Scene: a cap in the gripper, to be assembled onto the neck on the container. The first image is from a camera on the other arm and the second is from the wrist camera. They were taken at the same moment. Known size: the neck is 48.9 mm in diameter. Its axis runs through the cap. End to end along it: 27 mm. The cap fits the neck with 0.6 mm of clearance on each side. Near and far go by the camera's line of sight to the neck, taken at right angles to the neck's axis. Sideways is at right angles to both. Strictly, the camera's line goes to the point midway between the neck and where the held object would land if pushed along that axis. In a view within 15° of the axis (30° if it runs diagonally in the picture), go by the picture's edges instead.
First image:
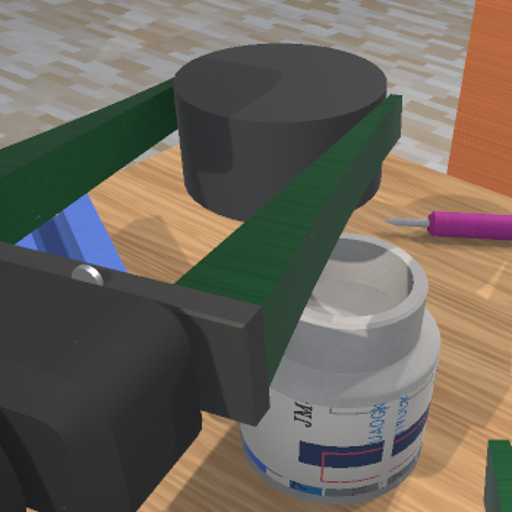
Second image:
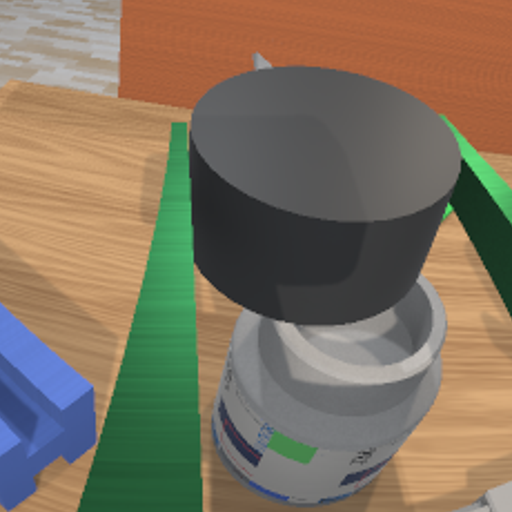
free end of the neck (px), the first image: (345, 274)
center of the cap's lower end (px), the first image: (283, 175)
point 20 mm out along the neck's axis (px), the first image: (350, 214)
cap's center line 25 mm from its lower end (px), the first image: (281, 86)
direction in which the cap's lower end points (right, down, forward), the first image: [-0.02, 0.77, 0.64]
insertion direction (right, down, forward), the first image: [-0.06, 0.77, 0.64]
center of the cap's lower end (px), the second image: (306, 230)
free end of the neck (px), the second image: (361, 304)
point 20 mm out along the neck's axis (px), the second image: (384, 249)
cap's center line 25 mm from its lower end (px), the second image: (326, 137)
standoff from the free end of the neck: 26.0 mm
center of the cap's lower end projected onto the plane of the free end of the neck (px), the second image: (284, 306)
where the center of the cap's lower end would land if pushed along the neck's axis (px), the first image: (281, 255)

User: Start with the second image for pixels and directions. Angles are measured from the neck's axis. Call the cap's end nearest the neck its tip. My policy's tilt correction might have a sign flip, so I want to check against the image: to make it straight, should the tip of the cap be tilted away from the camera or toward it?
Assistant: The tip should be tilted toward the camera.

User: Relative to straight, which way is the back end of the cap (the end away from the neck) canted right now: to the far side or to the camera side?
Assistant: Camera side

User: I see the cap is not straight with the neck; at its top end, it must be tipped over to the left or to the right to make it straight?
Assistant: It must be tipped to the right.

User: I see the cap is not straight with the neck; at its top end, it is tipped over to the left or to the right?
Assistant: It is tipped to the left.
